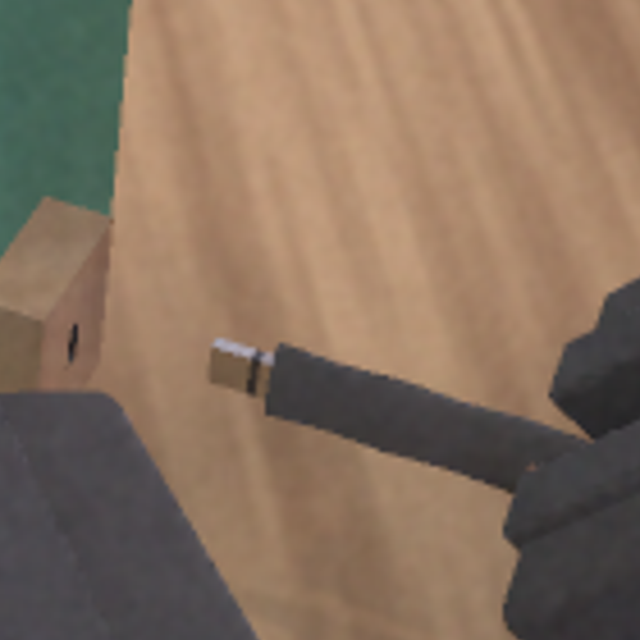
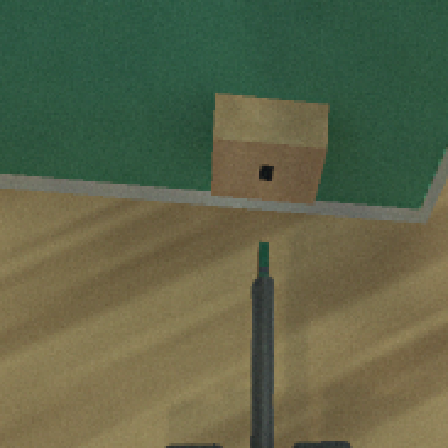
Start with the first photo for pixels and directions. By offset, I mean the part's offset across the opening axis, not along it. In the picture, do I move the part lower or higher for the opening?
Move it lower in the picture.
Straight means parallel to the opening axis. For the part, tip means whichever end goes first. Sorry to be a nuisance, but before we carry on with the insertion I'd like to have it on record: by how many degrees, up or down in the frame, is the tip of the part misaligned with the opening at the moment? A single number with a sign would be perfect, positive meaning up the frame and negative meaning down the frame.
-2°
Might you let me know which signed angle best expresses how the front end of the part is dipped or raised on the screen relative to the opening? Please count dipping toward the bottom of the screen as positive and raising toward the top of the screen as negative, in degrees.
+2°
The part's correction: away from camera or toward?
Away from the camera.
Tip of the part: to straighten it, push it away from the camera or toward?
Away
